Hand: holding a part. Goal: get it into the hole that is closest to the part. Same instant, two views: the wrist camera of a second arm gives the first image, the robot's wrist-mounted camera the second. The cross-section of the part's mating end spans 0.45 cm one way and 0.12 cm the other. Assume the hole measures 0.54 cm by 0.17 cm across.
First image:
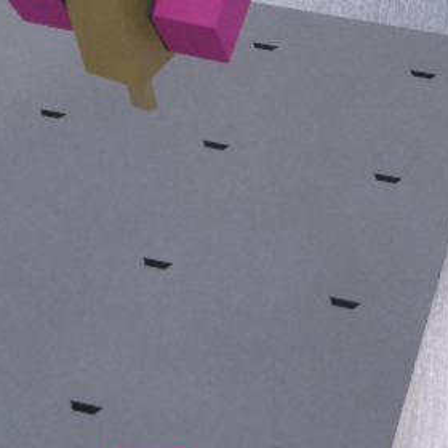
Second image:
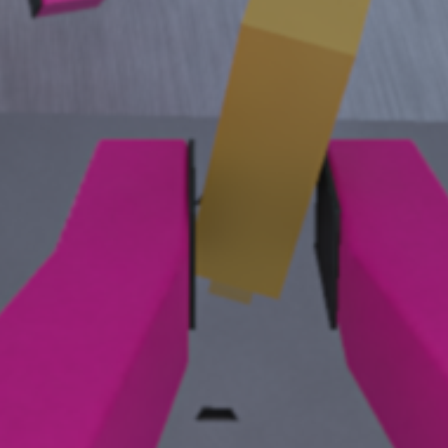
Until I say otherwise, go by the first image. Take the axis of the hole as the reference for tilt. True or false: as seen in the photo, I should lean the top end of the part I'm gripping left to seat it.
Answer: False

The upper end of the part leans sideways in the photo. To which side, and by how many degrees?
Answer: Left, 6°

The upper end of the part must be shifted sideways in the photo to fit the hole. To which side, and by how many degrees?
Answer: Right, 6°

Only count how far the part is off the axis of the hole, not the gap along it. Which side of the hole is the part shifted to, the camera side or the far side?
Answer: The far side, 2 mm.

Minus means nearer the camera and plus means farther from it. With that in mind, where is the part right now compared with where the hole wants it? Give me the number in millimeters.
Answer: +2 mm

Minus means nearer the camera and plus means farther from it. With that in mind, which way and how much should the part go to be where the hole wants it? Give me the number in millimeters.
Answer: -2 mm

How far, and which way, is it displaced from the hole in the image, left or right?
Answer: 1 mm right

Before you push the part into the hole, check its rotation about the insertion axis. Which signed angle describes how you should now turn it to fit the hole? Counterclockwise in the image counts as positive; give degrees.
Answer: +15°

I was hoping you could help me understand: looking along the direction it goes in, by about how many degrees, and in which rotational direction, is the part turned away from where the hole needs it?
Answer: 15° clockwise
